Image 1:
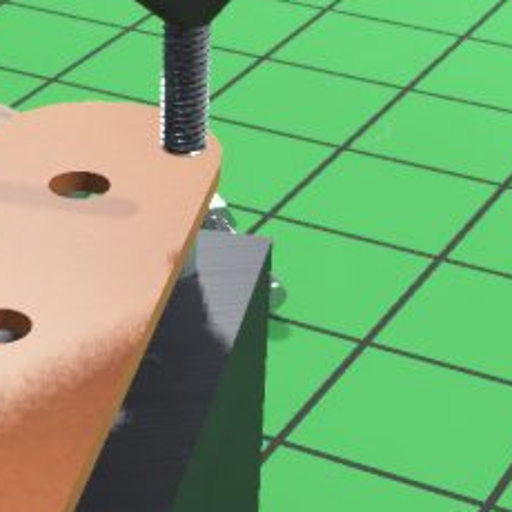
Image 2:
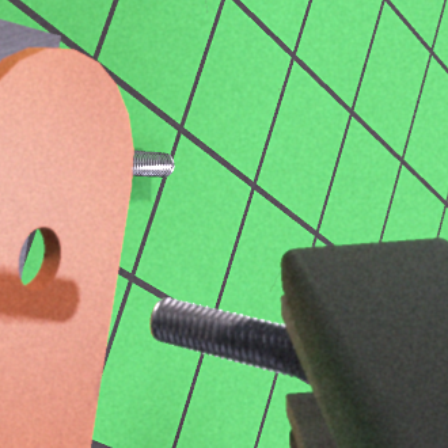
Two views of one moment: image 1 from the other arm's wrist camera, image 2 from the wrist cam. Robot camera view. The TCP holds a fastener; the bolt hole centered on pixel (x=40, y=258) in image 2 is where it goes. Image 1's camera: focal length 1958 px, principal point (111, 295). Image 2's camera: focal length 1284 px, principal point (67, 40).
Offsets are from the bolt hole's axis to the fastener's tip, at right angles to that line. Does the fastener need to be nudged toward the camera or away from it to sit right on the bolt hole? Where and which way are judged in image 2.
Toward it
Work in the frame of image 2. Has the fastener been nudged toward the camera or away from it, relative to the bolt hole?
Away from it
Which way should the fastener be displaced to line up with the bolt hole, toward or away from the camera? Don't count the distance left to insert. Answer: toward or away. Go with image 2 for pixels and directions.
toward
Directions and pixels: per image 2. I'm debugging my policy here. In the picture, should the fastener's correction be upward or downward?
Upward
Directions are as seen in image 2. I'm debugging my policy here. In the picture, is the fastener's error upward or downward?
Downward
